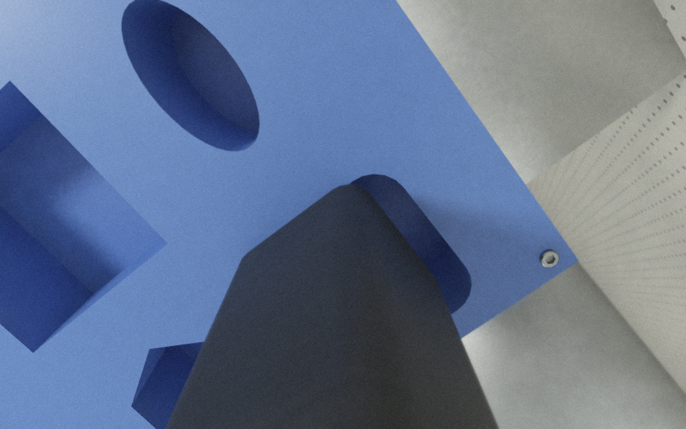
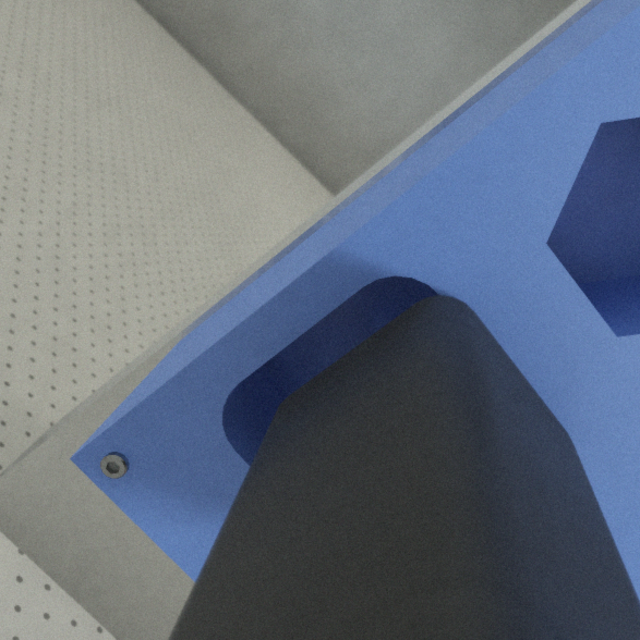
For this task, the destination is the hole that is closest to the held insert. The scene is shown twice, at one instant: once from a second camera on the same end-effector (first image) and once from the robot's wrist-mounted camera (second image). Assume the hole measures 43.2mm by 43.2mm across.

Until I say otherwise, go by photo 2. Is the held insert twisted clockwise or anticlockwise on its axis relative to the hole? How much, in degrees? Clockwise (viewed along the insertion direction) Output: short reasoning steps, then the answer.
Across its tip, its midline runs from [332, 504] to [522, 373]
Matched to the hole, that would run from [333, 505] to [520, 371]
So it's rolled about 1° clockwise
Answer: 1° clockwise
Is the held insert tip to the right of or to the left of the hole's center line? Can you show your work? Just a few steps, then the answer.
Tip at [424, 440], hole at [385, 433]
Gap along the axis ≈ 1.7 mm
Pushed straight in, it lands at [424, 435]
Its miss has a component of 39.1 px to the right
Scale that way ≈ 6.06 px/mm
Offset = 39.1 / 6.06 = 6.5 mm
Answer: right
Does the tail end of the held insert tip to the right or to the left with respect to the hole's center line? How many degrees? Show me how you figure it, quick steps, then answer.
Tip at [424, 440]
30 mm back along its center line: [423, 545]
If it were straight, that would be at [425, 547]
The difference has a component of 2.2 px to the left
At about 7.99 px/mm, that's 2.2 / 7.99 = 0.3 mm
Its tail end leans asin(0.3 / 30) = 1° that way, so its tip points to the right
Answer: 1° left
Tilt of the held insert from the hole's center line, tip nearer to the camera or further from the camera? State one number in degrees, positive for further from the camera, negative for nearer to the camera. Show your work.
If it were straight, the held insert would be seen about 26° from end-on
It's seen about 26° from end-on
Its tail end leans 26 - 26 = 0°
Answer: 0
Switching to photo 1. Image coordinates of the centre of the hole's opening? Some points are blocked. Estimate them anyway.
[364, 279]
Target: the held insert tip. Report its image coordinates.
[338, 280]
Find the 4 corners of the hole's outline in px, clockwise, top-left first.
[241, 266], [381, 159], [485, 291], [350, 382]
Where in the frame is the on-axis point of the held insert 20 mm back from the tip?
[339, 323]
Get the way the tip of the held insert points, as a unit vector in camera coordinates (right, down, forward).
[-0.02, -0.32, 0.95]
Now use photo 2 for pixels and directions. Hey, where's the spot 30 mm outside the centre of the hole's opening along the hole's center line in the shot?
[375, 537]
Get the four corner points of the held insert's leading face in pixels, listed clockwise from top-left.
[257, 418], [449, 278], [590, 462], [402, 584]
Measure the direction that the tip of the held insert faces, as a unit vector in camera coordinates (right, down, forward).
[0.02, -0.28, 0.96]
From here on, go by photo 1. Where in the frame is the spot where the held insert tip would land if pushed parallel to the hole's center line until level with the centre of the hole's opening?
[338, 277]
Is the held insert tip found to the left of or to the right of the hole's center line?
left
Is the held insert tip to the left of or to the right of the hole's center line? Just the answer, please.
left
